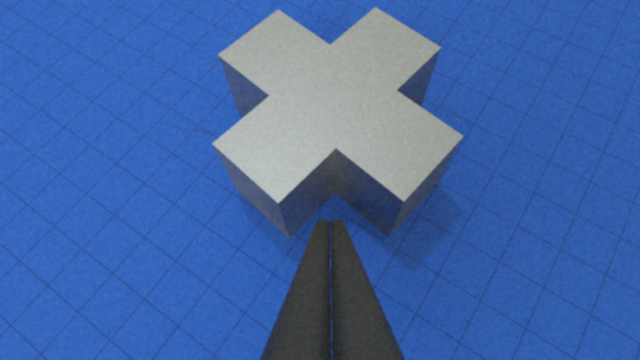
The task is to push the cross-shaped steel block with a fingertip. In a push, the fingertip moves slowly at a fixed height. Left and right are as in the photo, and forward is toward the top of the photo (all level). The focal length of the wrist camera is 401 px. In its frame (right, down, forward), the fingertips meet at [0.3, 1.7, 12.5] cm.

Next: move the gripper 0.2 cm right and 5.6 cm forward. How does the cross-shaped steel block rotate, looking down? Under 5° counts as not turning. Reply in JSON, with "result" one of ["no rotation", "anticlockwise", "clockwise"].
{"result": "no rotation"}
